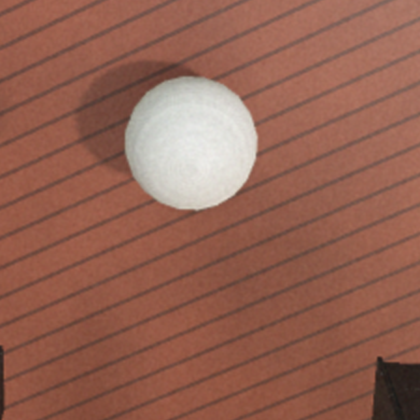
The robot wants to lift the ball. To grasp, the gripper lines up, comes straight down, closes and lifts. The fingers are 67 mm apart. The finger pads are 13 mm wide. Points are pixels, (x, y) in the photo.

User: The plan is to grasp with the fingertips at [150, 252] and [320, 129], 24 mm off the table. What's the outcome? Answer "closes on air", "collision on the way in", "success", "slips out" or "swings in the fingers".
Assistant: slips out
